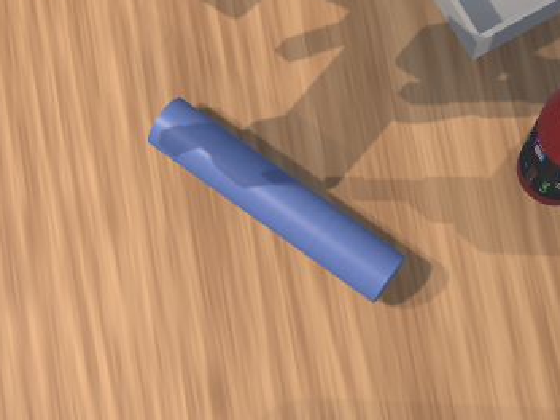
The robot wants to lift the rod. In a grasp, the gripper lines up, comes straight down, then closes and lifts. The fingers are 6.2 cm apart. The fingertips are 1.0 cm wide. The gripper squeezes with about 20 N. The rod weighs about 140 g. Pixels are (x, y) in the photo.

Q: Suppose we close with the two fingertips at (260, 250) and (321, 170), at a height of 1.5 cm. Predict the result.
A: It's held firmly, and lifts cleanly.
